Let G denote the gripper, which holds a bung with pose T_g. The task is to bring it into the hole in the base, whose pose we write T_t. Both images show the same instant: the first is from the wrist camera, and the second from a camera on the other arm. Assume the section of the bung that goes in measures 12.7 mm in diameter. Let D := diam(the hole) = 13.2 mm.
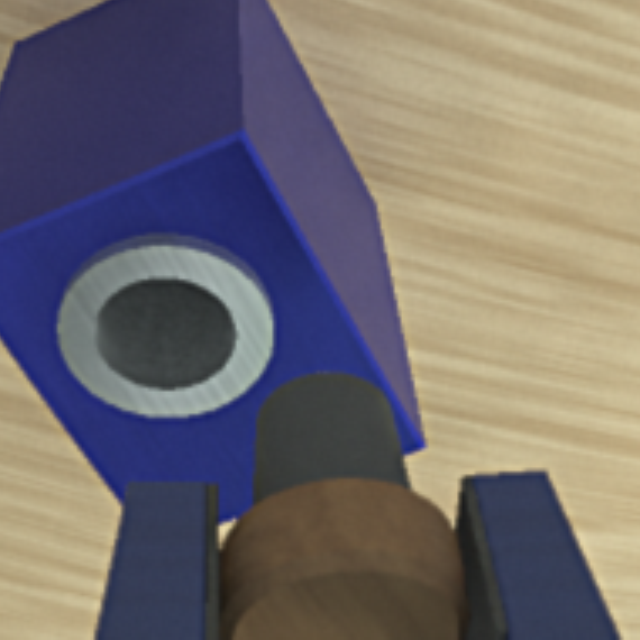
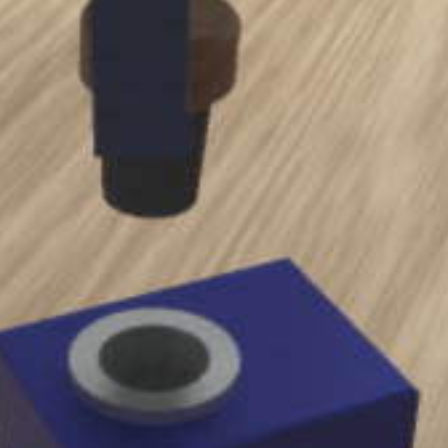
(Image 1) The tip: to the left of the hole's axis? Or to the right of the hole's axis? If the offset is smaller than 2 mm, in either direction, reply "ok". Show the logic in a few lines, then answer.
Tip at (324, 422), hole at (165, 335)
Gap along the axis ≈ 14.2 mm
Pushed straight in, it lands at (313, 325)
Its miss has a component of 148.7 px to the right
Scale that way ≈ 10.9 px/mm
Offset = 148.7 / 10.9 = 13.6 mm
So: right

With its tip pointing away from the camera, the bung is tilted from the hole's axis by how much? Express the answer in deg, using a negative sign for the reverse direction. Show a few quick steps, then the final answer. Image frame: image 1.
Tip at (324, 422)
20 mm back along its center line: (342, 601)
If it were straight, that would be at (342, 594)
The difference has a component of 7.3 px further from the camera
At about 9.04 px/mm, that's 7.3 / 9.04 = 0.8 mm
Its rear end leans asin(0.8 / 20) = 2° that way, so its tip points nearer to the camera
So: -2

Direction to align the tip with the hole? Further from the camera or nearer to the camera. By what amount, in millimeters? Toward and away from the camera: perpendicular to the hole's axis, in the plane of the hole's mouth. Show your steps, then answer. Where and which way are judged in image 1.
Image 1: tip at (324, 422), hole at (165, 335)
Image 2: tip at (149, 193), hole at (154, 357)
Let g be the gap along the axis, d the offset away from image 1's camera, and s the offset to the right in image 1
s ≈ 13.6 mm
In image 1 it looks 6.9 mm out along the axis: 0.59 g + 0.8 d - 0.07 s = 6.9
In image 2 it looks 19.5 mm out along the axis: 0.8 g + 0.01 d + 0.6 s = 19.5
Solving: g = 14.2 mm, d = -0.6 mm
So: further, 0.6 mm
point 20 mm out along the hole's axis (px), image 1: (157, 478)
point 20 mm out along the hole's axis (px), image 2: (156, 212)
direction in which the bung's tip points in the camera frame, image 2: [-0.03, 0.82, 0.58]
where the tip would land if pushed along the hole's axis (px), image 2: (148, 291)

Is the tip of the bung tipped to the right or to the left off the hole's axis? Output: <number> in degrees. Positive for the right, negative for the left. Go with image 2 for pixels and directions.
-2

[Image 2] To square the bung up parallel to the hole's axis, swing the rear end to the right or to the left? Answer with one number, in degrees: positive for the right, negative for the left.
-2

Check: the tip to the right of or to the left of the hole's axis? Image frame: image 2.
left

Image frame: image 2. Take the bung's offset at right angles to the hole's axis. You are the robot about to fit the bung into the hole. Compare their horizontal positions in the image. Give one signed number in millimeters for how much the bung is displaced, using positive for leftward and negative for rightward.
+0.8 mm

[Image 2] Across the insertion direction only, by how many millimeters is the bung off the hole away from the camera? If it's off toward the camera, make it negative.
+13.6 mm
